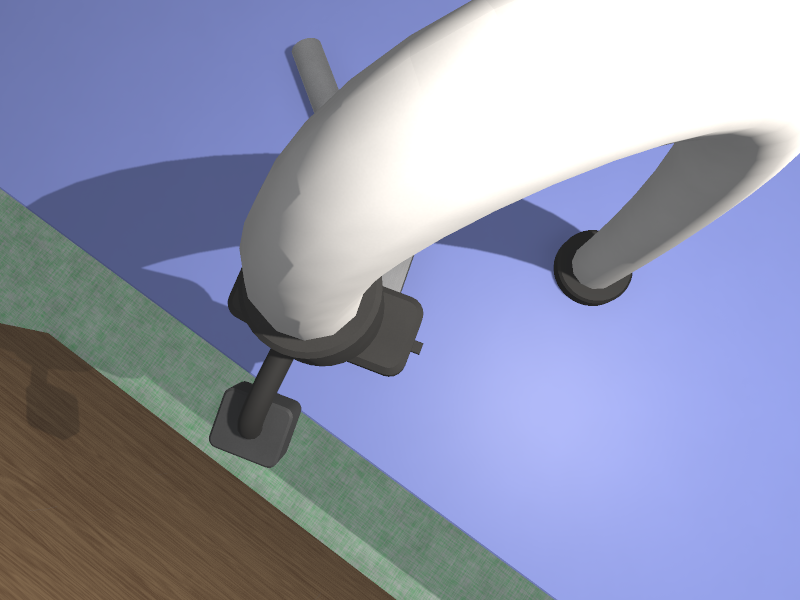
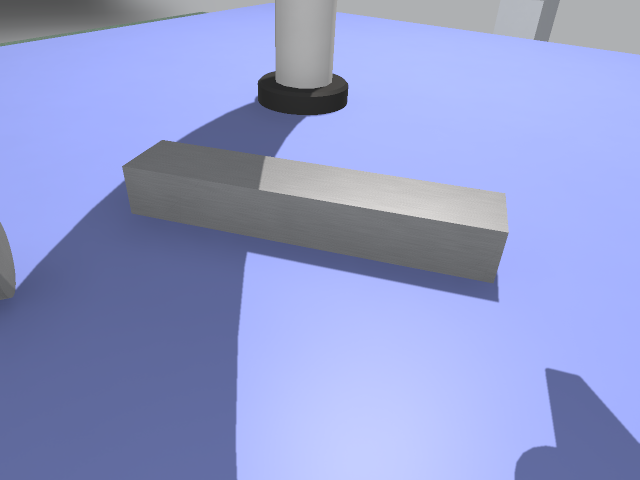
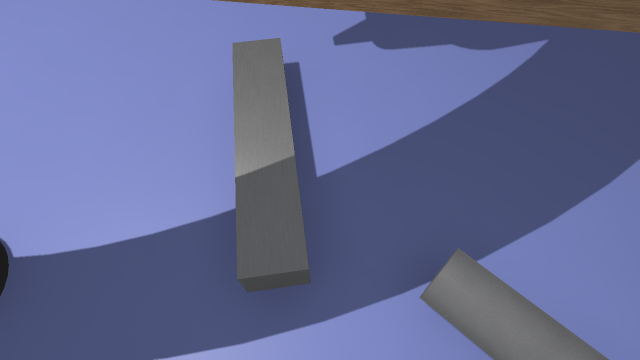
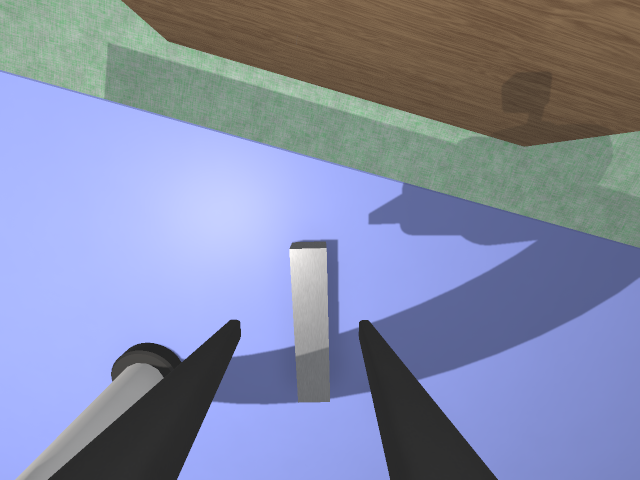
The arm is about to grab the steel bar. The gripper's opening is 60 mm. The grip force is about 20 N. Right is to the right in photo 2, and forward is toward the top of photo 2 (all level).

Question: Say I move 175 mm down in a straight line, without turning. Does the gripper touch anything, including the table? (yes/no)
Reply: no
